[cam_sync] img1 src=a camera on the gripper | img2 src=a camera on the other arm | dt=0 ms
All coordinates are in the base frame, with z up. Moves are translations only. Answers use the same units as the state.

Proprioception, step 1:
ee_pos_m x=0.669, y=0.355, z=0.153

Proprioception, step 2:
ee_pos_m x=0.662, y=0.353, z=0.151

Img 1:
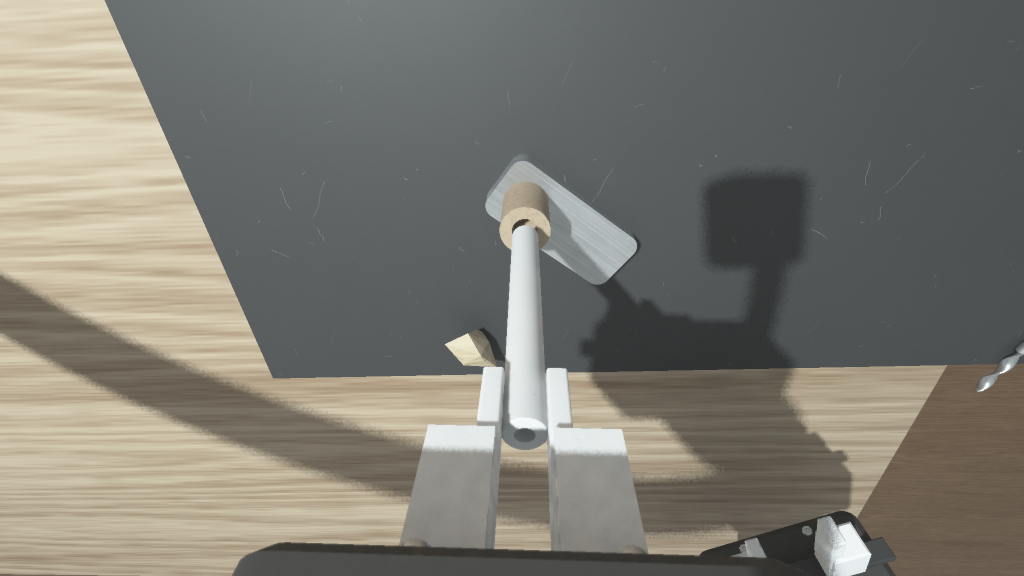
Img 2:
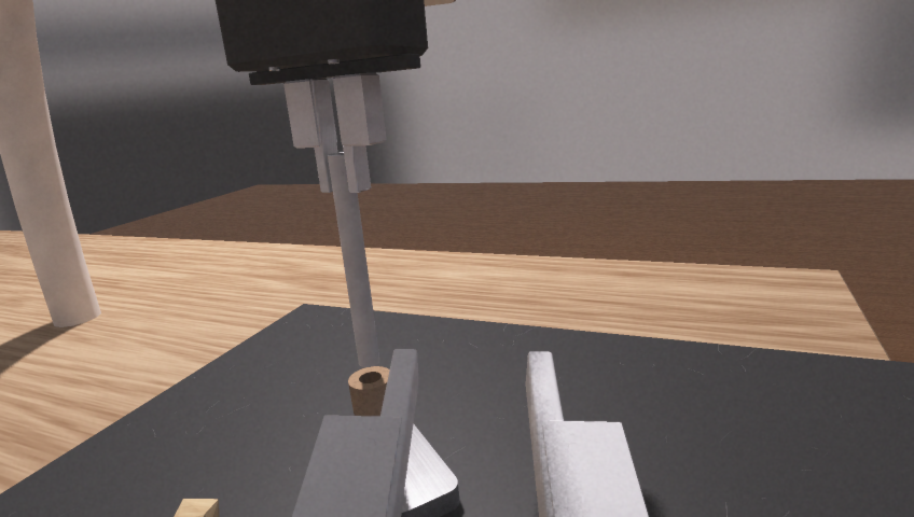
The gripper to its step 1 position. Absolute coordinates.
x=0.669, y=0.355, z=0.153

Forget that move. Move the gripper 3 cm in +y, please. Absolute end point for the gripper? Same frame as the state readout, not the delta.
x=0.662, y=0.383, z=0.151

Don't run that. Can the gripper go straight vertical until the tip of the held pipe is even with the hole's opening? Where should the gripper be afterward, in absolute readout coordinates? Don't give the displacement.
x=0.662, y=0.353, z=0.142
